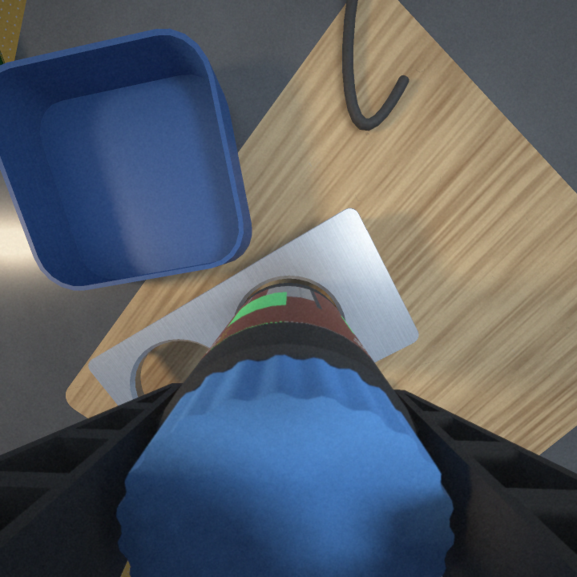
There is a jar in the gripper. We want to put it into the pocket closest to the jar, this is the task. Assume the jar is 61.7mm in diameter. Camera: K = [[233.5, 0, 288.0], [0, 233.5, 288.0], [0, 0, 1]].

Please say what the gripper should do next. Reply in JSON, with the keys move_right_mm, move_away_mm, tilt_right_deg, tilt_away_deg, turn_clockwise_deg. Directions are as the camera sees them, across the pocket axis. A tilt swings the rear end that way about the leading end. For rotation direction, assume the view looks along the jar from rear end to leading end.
{"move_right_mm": 0.5, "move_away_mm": -0.1, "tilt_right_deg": 0, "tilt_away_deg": 0, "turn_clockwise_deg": 0}
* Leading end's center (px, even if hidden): [288, 336]
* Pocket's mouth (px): [289, 332]
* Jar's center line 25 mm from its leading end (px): [287, 358]
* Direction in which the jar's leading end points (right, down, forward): [0.01, -0.19, 0.98]
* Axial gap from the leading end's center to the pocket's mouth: 0.6 cm
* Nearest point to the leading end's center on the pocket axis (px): [289, 336]
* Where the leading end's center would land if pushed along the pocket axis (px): [288, 332]
